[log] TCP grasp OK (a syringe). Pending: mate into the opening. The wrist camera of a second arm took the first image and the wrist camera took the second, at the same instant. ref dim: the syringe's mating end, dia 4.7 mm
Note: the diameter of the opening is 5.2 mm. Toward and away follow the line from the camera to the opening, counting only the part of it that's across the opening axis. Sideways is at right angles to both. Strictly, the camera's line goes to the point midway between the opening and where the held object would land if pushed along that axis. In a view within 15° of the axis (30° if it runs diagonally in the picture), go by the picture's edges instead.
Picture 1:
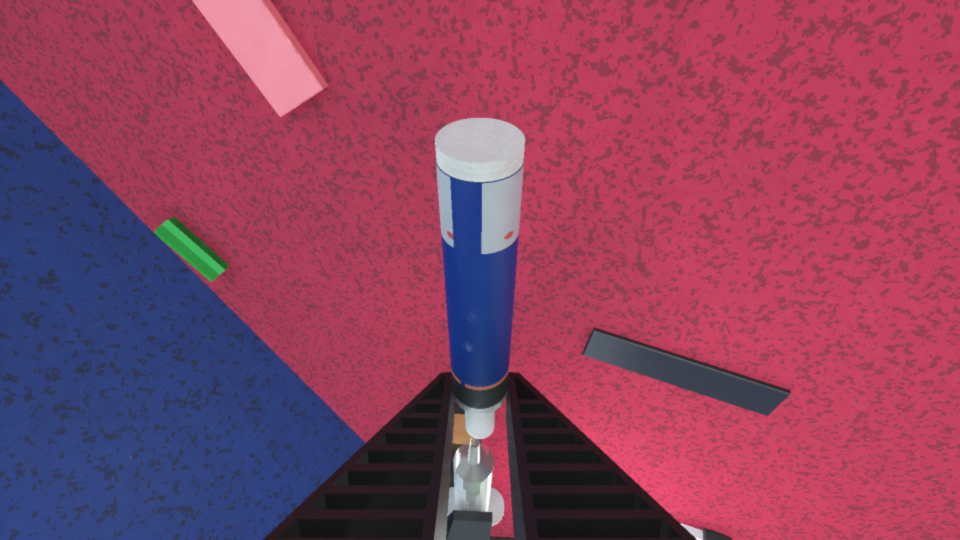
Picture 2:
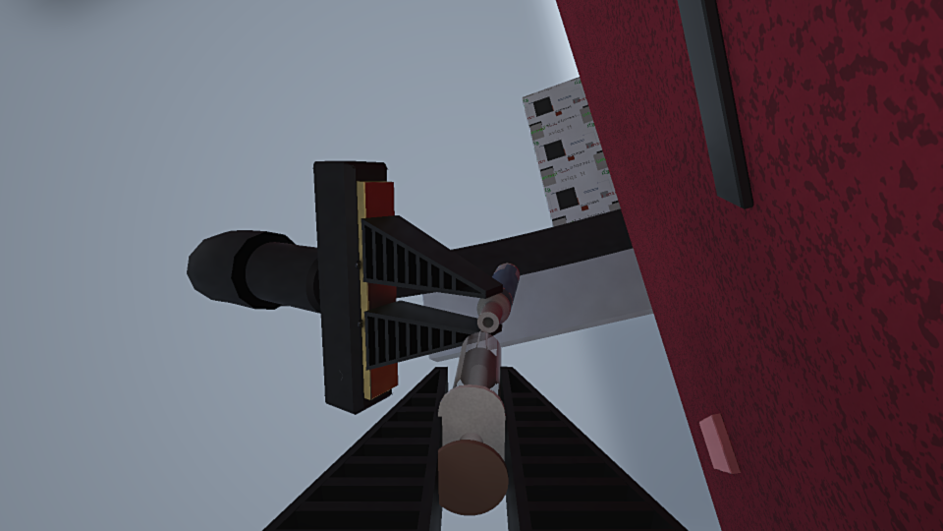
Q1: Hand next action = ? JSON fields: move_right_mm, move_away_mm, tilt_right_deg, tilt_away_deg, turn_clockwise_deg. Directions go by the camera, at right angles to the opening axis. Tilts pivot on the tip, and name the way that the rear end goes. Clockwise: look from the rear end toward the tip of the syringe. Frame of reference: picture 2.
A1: {"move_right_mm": 0.0, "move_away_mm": -2.1, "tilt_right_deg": -6, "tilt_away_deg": 0, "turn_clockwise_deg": 0}

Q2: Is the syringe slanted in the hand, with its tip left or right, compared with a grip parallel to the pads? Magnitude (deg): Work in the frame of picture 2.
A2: Right, 3 deg

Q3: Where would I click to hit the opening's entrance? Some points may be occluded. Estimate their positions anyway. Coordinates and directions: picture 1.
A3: (479, 425)

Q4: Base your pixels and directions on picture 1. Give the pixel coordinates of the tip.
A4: (474, 442)

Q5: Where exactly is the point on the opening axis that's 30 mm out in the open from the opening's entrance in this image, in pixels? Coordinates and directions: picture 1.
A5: (479, 463)

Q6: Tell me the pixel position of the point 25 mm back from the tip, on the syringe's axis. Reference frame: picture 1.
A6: (473, 466)

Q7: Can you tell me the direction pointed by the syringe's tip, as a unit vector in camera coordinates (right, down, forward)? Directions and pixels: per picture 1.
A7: [0.03, -0.65, -0.76]

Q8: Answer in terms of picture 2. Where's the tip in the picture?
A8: (483, 334)

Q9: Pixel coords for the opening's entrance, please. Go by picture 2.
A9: (488, 322)

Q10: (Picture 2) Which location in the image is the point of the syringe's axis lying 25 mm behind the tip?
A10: (480, 356)

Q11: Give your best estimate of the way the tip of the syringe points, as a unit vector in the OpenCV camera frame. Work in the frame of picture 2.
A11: [0.06, -0.21, 0.98]

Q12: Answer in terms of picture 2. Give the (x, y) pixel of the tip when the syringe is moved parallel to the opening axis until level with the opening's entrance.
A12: (486, 326)

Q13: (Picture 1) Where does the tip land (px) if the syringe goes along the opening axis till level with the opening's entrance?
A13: (474, 427)
